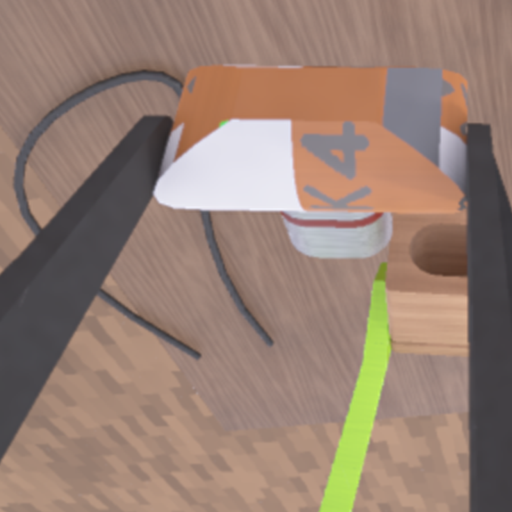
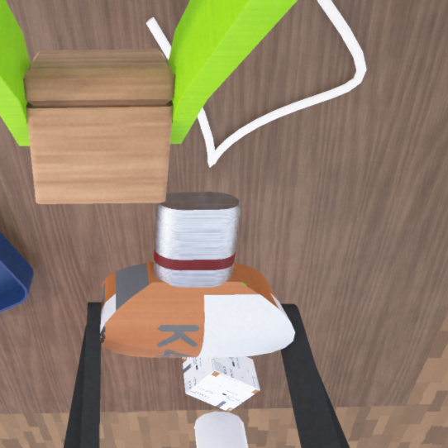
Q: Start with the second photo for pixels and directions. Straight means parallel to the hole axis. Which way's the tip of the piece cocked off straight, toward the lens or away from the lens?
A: Away
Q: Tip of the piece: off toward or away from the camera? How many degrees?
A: Away, 6°
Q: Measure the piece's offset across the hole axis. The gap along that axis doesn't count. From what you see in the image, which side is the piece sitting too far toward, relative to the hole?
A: The right
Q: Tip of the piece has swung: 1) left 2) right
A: 1
